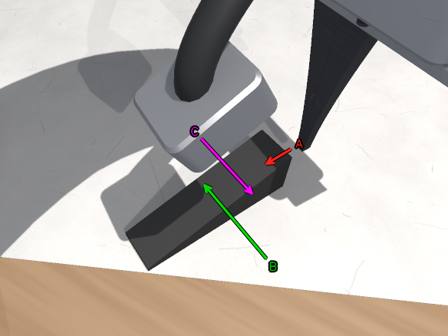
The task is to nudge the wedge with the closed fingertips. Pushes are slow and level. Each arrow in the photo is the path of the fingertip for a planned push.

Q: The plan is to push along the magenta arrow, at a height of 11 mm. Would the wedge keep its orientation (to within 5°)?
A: No.
